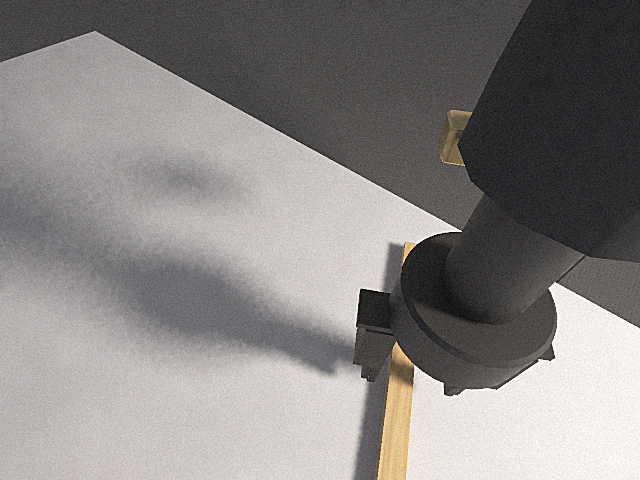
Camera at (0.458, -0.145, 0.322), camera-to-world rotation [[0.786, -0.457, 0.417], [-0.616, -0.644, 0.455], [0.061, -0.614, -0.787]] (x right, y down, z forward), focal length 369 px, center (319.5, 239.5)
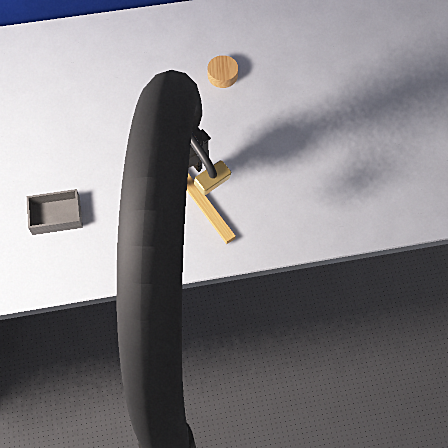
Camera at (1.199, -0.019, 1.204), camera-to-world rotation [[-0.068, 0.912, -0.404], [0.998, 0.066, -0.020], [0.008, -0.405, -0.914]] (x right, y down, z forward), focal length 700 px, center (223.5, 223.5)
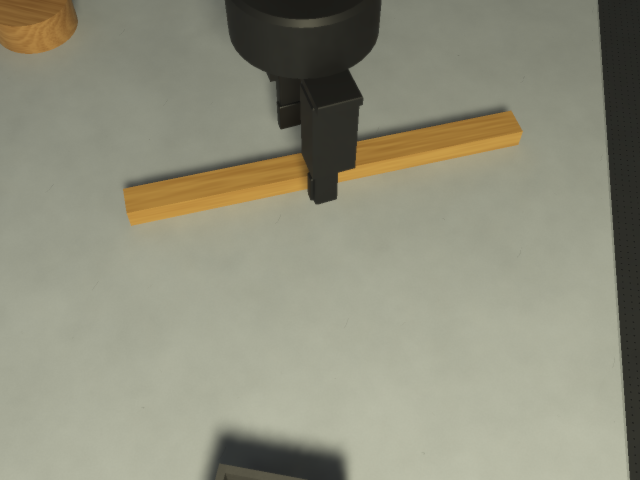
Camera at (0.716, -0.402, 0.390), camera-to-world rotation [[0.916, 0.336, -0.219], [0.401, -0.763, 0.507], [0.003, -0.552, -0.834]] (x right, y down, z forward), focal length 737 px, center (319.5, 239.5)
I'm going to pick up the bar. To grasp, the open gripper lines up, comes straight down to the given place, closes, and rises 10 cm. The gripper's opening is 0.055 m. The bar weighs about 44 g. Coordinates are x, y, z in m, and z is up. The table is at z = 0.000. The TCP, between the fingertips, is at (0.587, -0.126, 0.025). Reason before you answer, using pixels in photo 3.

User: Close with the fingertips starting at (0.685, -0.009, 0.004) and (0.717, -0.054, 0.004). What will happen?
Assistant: Open fingertips: (498, 103) and (525, 162)
Their height above the table: 0.004 m
Way in: clear.
The fingers overlap it by 0.010 m from their tips.
Width at the pads: 0.019 m
Once gripped, the pads press on it head-on.
Weight: about 44 g
Center of mass: (328, 165), 0.130 m horizontally from the middle of where it's gripped
The pads can hold that.
Answer: It's held firmly, and lifts cleanly.
